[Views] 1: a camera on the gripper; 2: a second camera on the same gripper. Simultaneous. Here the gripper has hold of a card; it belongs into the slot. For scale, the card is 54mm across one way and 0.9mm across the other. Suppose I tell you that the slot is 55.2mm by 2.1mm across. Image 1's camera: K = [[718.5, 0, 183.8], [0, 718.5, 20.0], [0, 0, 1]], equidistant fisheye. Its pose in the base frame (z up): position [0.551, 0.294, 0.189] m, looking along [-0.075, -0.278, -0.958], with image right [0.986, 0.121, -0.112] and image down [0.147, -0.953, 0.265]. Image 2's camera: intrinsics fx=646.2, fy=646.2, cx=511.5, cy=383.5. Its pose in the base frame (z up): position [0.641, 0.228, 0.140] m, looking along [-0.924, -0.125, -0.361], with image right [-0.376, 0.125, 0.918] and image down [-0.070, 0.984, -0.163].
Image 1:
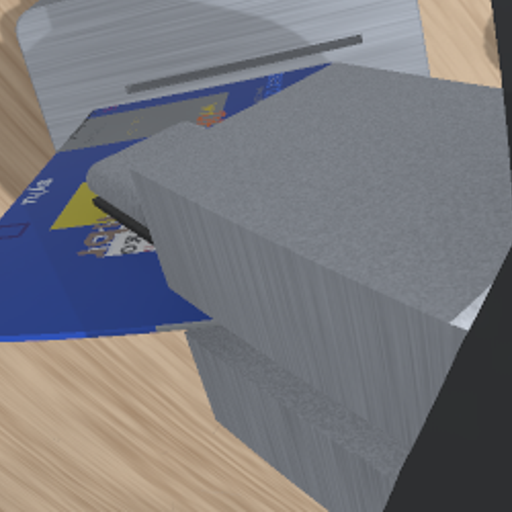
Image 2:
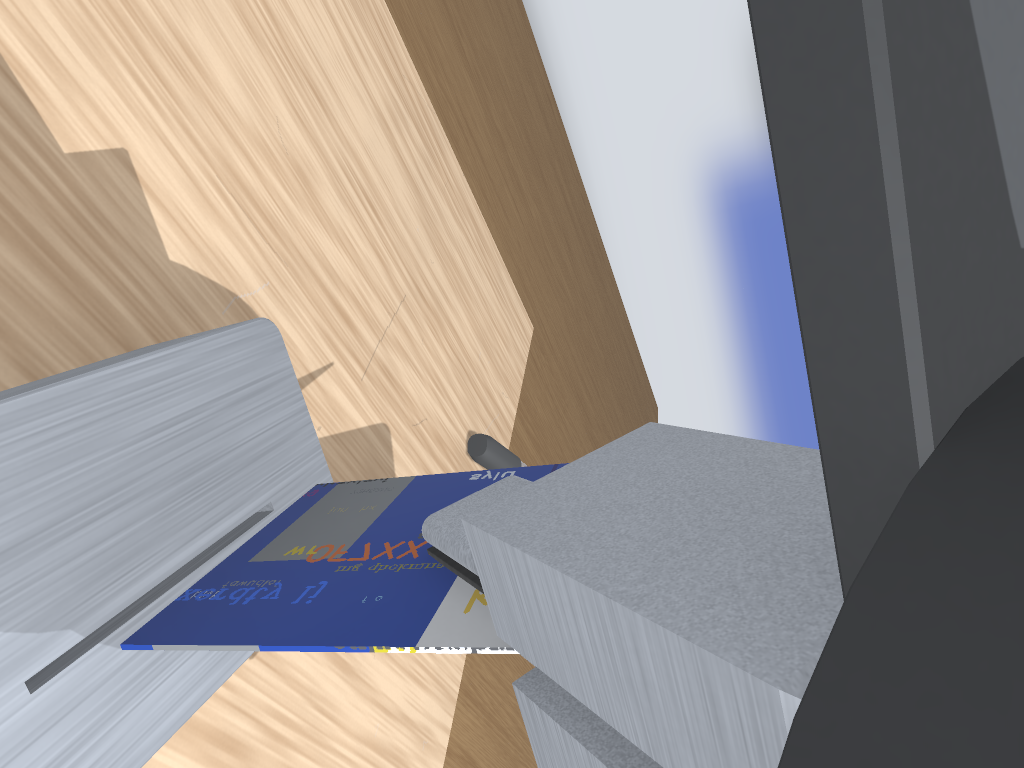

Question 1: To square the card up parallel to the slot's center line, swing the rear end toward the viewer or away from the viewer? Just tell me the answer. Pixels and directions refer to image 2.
toward
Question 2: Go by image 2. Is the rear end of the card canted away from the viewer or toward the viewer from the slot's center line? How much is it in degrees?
3.7° away
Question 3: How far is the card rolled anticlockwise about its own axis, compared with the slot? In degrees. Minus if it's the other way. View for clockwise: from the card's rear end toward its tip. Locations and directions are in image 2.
0.0
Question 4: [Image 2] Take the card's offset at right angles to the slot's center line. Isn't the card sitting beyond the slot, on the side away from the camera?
Yes
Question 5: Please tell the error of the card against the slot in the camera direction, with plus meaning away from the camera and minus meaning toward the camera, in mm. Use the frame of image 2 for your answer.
+6 mm
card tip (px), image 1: (209, 89)
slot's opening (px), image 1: (242, 65)
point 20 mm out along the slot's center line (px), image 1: (238, 98)
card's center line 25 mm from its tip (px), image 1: (191, 131)
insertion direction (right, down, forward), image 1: [0.11, -0.26, 0.96]
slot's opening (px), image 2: (176, 577)
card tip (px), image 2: (238, 549)
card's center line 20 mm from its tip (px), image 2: (330, 545)
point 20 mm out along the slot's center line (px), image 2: (261, 571)
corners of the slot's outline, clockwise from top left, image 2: (26, 680), (270, 502), (273, 510), (32, 693)
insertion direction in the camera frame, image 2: [-0.92, 0.16, 0.36]
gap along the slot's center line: 9 mm
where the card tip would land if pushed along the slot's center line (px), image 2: (202, 553)
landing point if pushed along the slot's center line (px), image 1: (212, 75)
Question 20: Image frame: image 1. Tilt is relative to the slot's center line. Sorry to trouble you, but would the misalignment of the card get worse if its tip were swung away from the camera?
Yes
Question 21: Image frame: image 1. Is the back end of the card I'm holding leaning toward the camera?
Yes.
